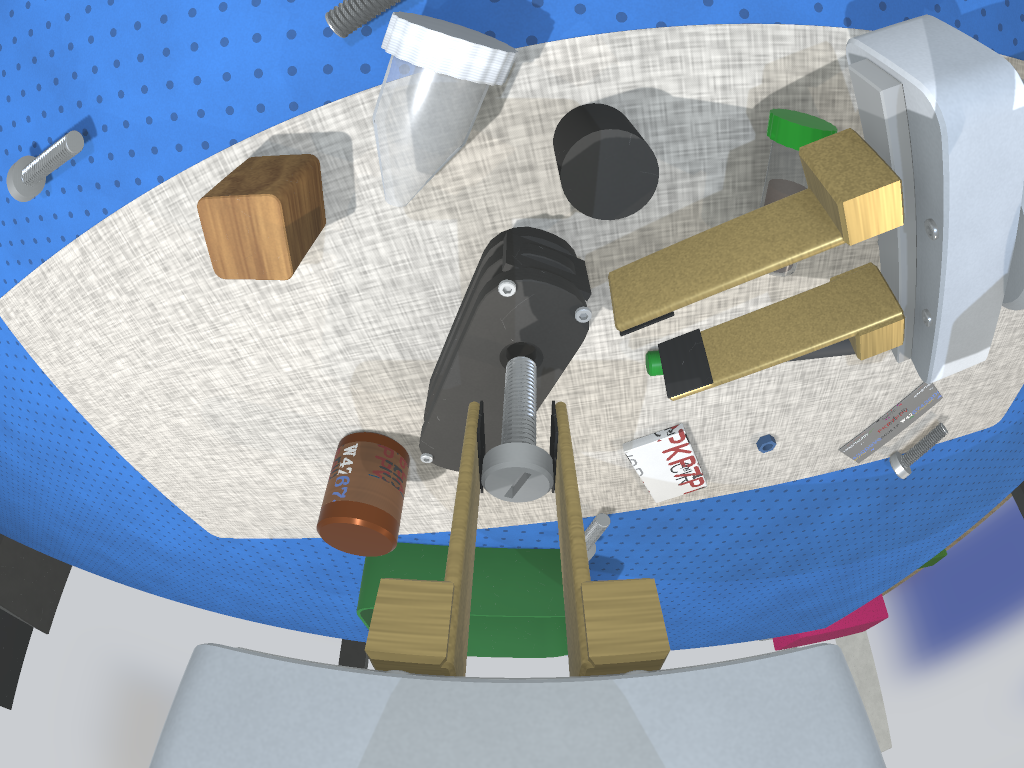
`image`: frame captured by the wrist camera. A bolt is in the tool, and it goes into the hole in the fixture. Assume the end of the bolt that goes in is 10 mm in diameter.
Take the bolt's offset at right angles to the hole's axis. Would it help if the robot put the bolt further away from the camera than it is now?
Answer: No
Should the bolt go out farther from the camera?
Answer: No
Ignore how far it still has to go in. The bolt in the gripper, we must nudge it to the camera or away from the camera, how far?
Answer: To the camera, 2 mm.
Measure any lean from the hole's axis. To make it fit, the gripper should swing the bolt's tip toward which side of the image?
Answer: Left
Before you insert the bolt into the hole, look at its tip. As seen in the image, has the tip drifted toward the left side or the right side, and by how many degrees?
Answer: The right side, 2 degrees
